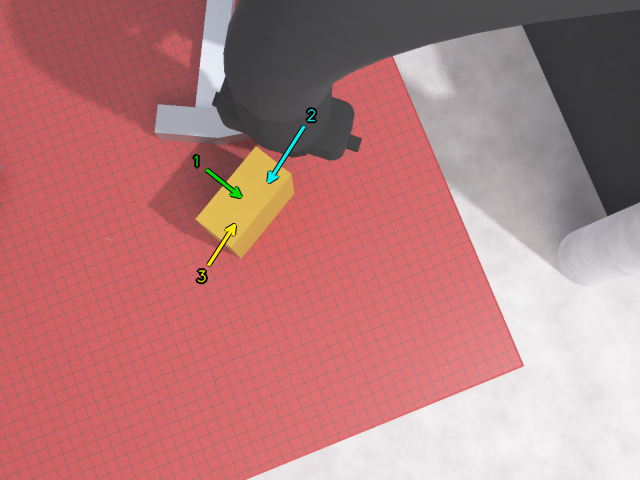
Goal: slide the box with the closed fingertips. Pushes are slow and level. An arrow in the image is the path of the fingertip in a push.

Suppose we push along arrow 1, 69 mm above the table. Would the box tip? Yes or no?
Yes
